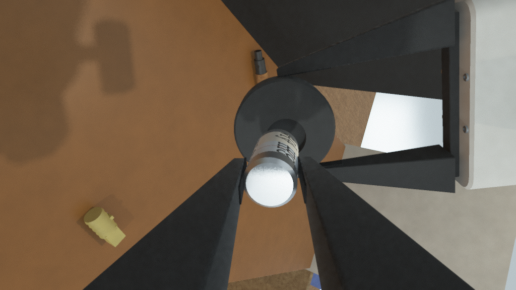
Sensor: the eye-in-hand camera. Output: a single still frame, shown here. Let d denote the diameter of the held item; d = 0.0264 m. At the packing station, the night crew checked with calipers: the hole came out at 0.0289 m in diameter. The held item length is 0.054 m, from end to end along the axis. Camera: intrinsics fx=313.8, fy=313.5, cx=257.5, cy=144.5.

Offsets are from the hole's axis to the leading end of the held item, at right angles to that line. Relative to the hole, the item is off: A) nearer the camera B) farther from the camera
A
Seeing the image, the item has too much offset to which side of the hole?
The left
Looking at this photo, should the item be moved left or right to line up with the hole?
It should be moved right.
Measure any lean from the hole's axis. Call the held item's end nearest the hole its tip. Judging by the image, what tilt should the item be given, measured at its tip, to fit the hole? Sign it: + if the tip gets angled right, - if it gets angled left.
-5°
